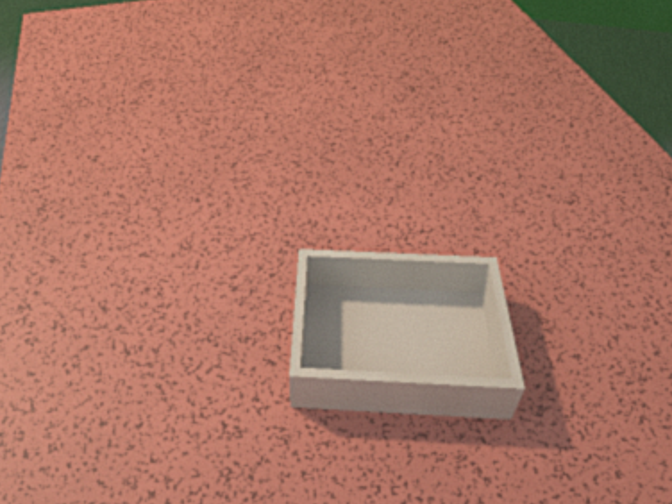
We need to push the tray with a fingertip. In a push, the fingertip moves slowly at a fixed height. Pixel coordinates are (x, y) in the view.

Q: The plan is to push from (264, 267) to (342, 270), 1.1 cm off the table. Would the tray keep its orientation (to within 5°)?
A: No.

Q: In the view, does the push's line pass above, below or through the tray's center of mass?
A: Above it

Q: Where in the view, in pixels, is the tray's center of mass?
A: (397, 333)

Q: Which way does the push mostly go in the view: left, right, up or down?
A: right
